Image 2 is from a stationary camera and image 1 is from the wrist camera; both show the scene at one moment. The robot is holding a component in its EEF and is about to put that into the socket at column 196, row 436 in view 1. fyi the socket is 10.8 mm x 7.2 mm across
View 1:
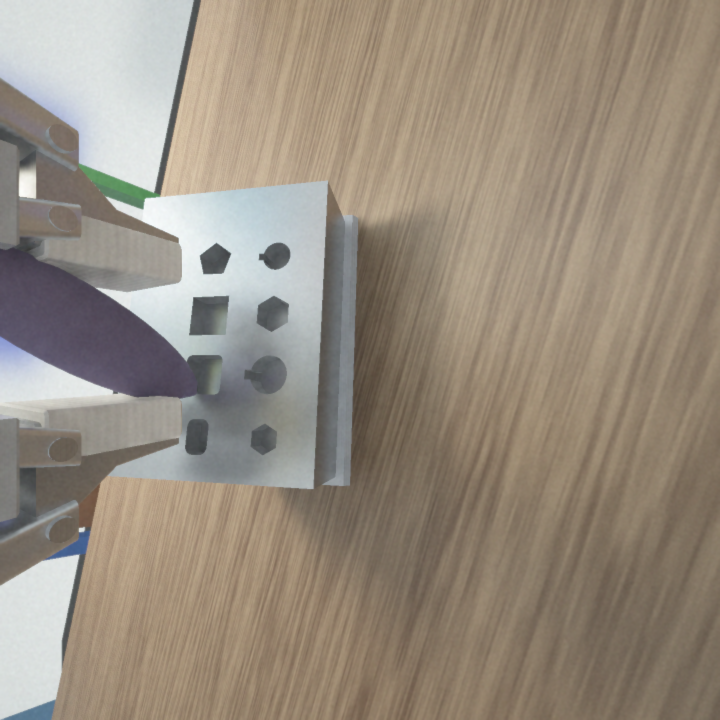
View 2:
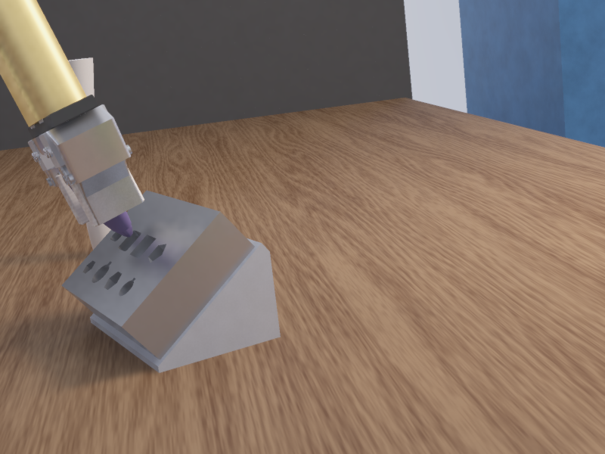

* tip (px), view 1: (192, 388)
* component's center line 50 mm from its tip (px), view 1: (21, 295)
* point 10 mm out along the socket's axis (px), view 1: (174, 437)
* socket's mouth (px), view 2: (117, 235)
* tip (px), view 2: (128, 234)
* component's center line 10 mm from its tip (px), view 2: (117, 221)
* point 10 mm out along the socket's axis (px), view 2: (103, 222)
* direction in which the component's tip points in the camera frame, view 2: [0.41, 0.65, 0.64]
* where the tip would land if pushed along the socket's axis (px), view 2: (129, 235)
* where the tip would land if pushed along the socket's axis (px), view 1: (194, 389)
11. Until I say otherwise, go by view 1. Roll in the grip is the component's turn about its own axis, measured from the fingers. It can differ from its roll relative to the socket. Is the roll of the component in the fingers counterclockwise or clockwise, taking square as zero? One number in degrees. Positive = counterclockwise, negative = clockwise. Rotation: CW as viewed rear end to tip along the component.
16.4
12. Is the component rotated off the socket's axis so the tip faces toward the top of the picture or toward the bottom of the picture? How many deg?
down, 14.9°
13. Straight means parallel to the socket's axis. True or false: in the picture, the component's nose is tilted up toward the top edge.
False
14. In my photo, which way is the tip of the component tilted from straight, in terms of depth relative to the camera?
Toward the camera
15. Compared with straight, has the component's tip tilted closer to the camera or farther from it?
Closer to the camera.
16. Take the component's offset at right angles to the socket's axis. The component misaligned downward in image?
No
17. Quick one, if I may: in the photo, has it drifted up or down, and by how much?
Up, 14.4 mm
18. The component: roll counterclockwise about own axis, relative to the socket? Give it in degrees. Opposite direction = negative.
14.4
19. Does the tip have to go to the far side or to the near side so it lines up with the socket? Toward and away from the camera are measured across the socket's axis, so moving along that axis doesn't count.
near side
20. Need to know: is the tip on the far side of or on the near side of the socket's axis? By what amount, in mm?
far side, 2.8 mm
